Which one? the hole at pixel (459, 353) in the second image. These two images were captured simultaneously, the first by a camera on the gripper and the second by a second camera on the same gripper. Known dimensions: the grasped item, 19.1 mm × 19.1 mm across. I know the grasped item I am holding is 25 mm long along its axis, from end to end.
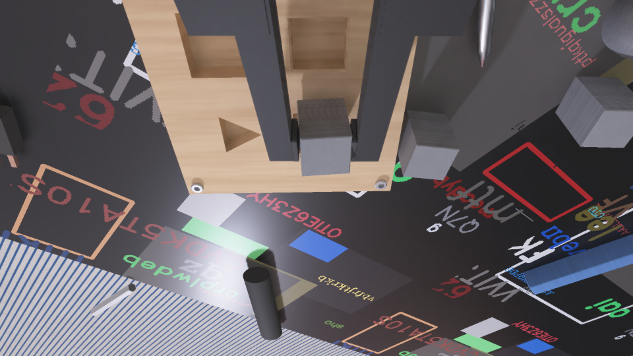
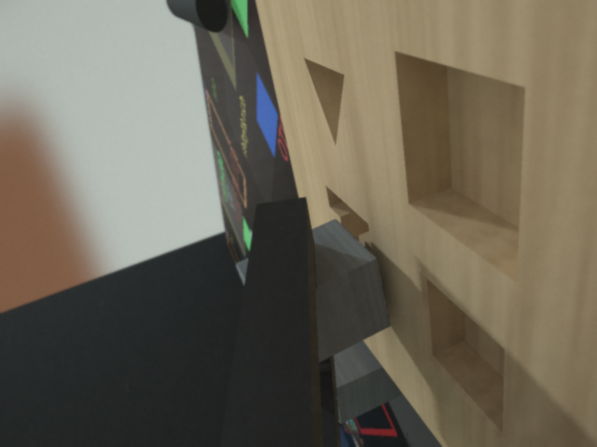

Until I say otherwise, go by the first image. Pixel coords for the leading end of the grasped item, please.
[320, 117]

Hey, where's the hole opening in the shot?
[318, 45]

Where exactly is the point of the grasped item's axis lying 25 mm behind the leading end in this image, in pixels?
[326, 156]

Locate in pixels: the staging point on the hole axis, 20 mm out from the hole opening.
[319, 74]

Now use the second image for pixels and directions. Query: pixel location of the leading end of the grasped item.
[363, 270]

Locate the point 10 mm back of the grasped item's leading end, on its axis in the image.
[323, 289]

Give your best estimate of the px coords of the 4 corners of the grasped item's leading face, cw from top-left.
[336, 218], [377, 258], [391, 325], [352, 280]

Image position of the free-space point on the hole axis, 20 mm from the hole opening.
[356, 401]

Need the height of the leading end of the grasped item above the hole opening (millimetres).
3 mm

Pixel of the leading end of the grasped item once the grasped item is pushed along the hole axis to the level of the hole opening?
[373, 266]

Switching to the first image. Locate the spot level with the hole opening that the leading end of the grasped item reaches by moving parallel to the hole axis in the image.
[320, 114]

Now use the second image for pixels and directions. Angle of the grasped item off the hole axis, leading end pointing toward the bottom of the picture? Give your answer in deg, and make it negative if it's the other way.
-3

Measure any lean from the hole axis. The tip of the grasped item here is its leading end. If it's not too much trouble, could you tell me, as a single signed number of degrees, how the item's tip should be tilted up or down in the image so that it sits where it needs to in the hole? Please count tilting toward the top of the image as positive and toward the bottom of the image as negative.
-3°

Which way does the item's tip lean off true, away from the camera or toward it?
Toward

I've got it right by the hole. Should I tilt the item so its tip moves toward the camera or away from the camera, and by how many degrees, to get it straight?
Tip away from the camera, 2°

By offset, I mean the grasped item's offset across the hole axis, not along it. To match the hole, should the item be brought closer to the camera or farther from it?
Closer

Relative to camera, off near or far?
Far
